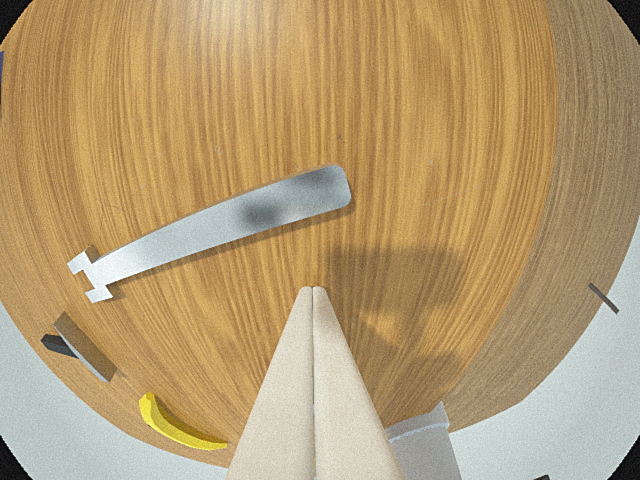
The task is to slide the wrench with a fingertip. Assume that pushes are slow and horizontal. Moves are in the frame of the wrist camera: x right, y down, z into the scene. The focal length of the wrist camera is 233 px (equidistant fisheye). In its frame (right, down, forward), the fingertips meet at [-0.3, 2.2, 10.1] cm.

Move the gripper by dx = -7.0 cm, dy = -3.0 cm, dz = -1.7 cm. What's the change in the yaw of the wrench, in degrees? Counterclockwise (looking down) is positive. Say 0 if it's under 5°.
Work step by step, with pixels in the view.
The push goes from [312, 290] to [152, 223].
In the view, it goes mostly left.
The center of mass is at [144, 251].
The push's line passes above the center of mass.
Pushing left, above the center of mass, turns it counterclockwise.
Answer: 15

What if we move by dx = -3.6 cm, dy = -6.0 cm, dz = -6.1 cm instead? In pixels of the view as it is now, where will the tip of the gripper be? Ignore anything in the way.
[161, 89]
